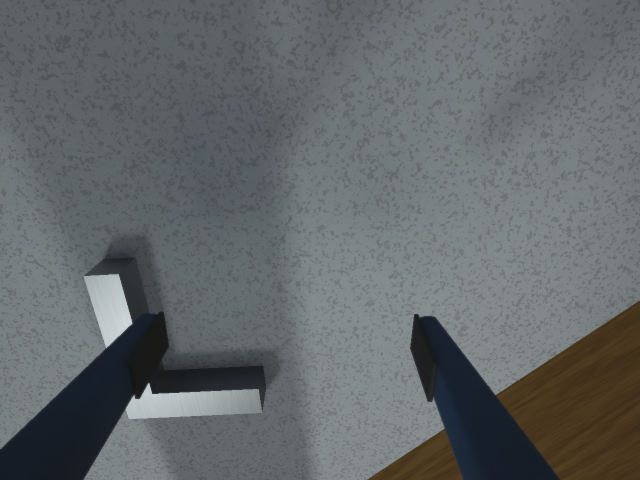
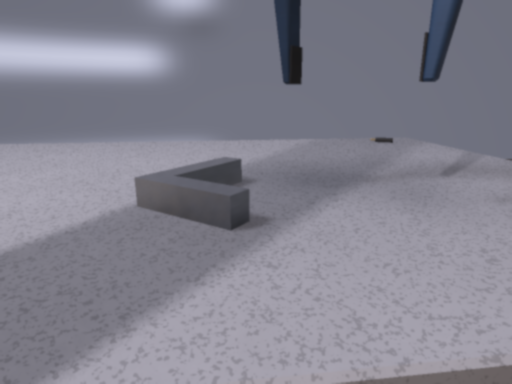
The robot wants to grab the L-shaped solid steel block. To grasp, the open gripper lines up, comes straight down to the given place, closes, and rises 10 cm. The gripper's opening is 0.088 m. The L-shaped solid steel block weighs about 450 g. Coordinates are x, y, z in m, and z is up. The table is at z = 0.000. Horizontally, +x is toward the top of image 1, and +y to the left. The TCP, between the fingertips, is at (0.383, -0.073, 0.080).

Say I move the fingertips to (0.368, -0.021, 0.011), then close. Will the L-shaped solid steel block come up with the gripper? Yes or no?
No
